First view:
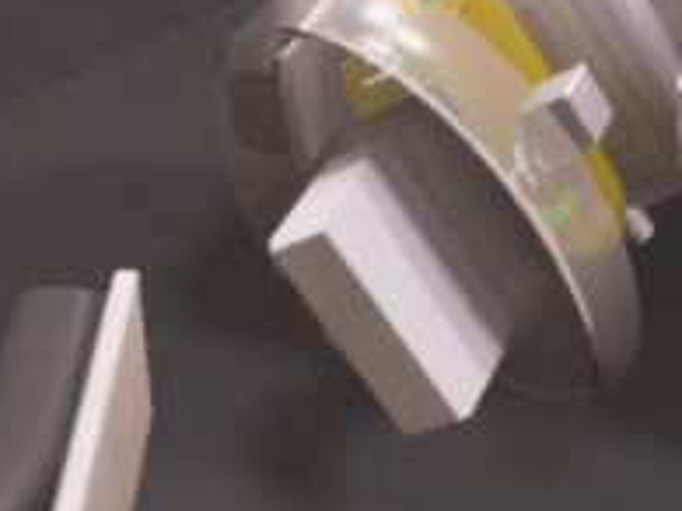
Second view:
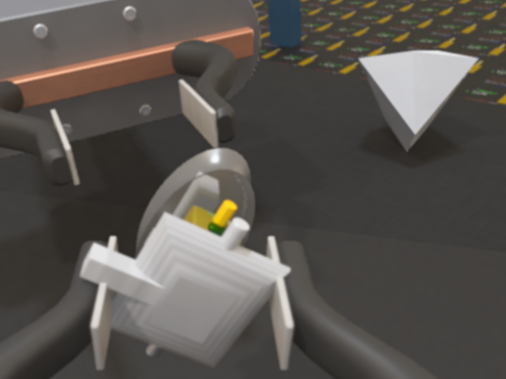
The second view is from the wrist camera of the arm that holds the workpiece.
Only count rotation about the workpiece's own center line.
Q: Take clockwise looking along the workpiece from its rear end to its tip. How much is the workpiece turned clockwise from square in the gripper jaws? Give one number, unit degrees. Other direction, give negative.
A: +28
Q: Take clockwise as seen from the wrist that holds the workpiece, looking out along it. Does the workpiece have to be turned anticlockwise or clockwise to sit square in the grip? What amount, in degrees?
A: anticlockwise, 28°
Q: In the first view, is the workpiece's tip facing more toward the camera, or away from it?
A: toward
